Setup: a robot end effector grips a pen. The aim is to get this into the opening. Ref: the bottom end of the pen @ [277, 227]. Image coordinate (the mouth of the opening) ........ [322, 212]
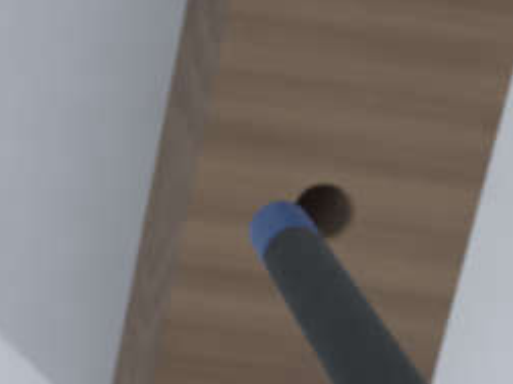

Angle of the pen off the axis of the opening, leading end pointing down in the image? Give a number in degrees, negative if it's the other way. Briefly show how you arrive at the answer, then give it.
Leading end at [277, 227]
30 mm back along its center line: [332, 312]
If it were straight, that would be at [334, 311]
The difference has a component of 1.5 px down in the image
At about 8.53 px/mm, that's 1.5 / 8.53 = 0.2 mm
Its back end leans asin(0.2 / 30) = 0° that way
=> 0
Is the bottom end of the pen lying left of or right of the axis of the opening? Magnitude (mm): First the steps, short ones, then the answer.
Leading end at [277, 227], opening at [322, 212]
Gap along the axis ≈ 42.8 mm
Pushed straight in, it lands at [219, 141]
Its miss has a component of 108.2 px left
Scale that way ≈ 6.51 px/mm
Offset = 108.2 / 6.51 = 16.6 mm
=> Left, 16.6 mm
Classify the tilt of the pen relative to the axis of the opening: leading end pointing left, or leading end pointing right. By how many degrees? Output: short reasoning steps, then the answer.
Leading end at [277, 227]
30 mm back along its center line: [332, 312]
If it were straight, that would be at [334, 311]
The difference has a component of 1.8 px left
At about 9.1 px/mm, that's 1.8 / 9.1 = 0.2 mm
Its back end leans asin(0.2 / 30) = 0° that way
=> 0°
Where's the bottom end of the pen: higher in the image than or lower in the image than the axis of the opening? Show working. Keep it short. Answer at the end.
Leading end at [277, 227], opening at [322, 212]
Gap along the axis ≈ 42.8 mm
Pushed straight in, it lands at [219, 141]
Its miss has a component of 70.8 px up in the image
Scale that way ≈ 6.27 px/mm
Offset = 70.8 / 6.27 = 11.3 mm
=> Higher
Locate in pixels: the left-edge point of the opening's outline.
[293, 212]
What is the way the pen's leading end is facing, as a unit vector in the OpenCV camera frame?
[0.00, -0.32, 0.95]
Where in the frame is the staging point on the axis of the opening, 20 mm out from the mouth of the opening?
[355, 253]
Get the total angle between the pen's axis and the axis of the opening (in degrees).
1°
